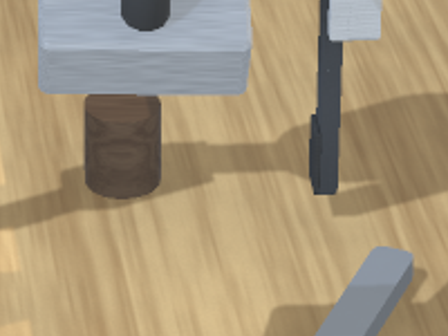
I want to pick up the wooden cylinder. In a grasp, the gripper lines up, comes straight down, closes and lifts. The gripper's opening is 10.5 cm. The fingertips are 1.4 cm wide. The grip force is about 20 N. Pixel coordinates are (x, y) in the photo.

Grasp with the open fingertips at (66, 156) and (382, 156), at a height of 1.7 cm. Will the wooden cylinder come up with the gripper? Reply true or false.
false
